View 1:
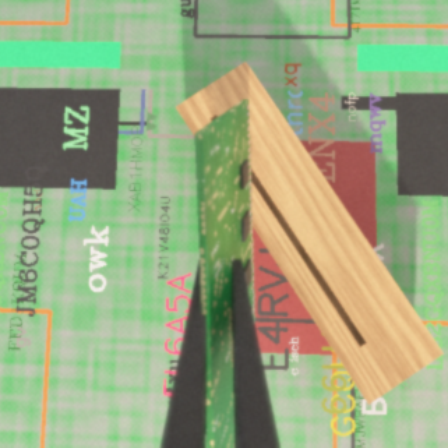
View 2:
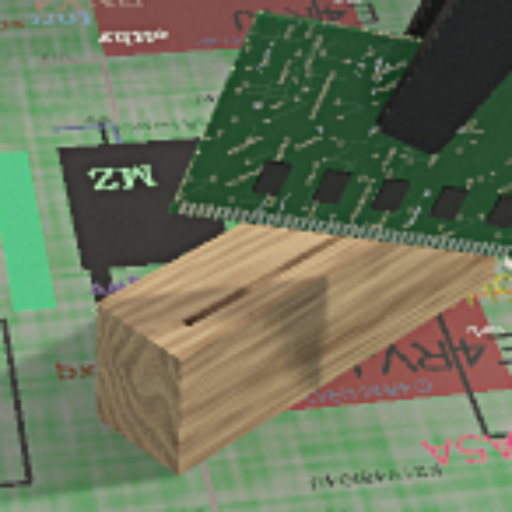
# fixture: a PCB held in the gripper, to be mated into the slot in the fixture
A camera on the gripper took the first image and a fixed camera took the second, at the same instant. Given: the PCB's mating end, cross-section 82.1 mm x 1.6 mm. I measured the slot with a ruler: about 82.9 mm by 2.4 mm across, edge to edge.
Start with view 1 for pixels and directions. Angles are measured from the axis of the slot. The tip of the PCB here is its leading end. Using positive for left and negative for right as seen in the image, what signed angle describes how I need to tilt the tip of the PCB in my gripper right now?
9°
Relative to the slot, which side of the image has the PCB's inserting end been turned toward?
Right
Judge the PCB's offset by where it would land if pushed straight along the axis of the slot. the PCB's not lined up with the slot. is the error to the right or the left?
to the left
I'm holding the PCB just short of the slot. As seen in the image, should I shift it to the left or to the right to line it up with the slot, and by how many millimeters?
To the right, 11 mm
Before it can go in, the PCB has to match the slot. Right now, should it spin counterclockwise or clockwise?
counterclockwise
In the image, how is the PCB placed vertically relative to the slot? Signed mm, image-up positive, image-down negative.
-3 mm
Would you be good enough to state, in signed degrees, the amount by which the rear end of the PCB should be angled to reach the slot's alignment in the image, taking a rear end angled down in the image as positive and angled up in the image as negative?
-16°
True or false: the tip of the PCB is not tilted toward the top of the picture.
False
